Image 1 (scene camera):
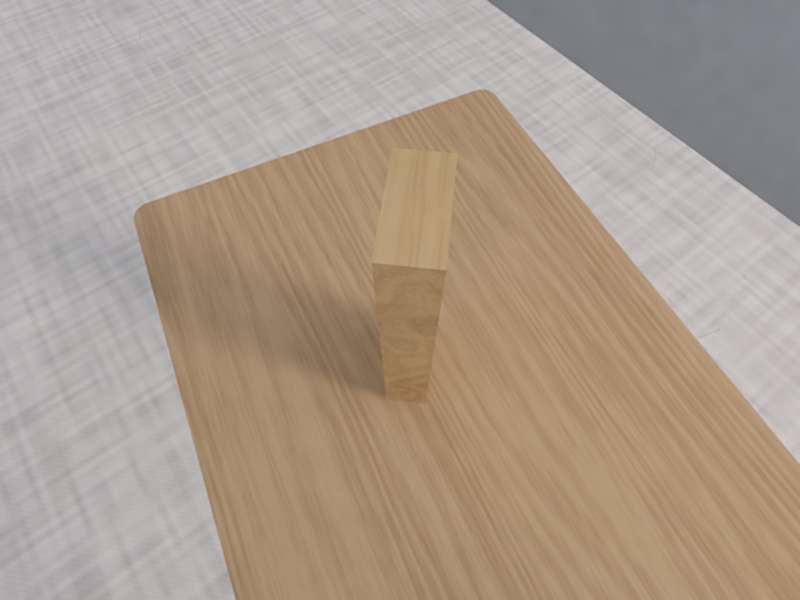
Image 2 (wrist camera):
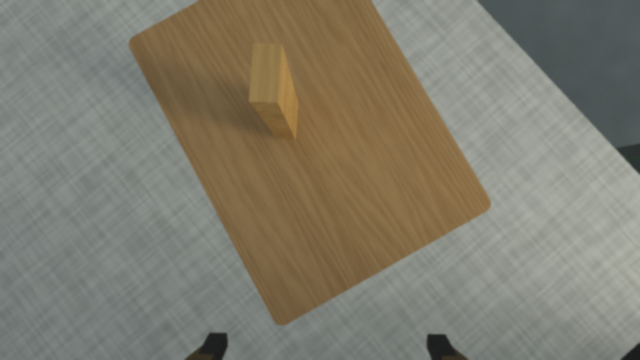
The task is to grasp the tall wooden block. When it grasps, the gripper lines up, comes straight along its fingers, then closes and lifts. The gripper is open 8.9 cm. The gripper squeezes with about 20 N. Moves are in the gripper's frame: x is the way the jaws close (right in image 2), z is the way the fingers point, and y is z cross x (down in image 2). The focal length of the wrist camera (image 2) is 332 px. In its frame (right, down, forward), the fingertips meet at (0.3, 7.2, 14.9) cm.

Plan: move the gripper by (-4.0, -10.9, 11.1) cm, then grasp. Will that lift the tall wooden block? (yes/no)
yes

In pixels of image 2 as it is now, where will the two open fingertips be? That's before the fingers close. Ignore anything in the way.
(209, 103) and (333, 102)

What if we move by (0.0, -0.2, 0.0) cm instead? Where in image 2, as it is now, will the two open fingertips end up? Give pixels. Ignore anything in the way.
(227, 335) and (426, 337)

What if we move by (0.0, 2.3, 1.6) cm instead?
(240, 358) and (414, 359)

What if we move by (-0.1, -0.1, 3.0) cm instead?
(242, 300) and (408, 301)

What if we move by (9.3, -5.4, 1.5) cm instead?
(432, 213) and (629, 213)

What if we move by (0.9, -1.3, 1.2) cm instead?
(251, 299) and (438, 300)

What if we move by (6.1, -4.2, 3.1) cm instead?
(358, 228) and (533, 228)

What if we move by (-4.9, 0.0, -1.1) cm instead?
(105, 355) and (315, 356)

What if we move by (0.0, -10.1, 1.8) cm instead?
(226, 111) and (426, 109)
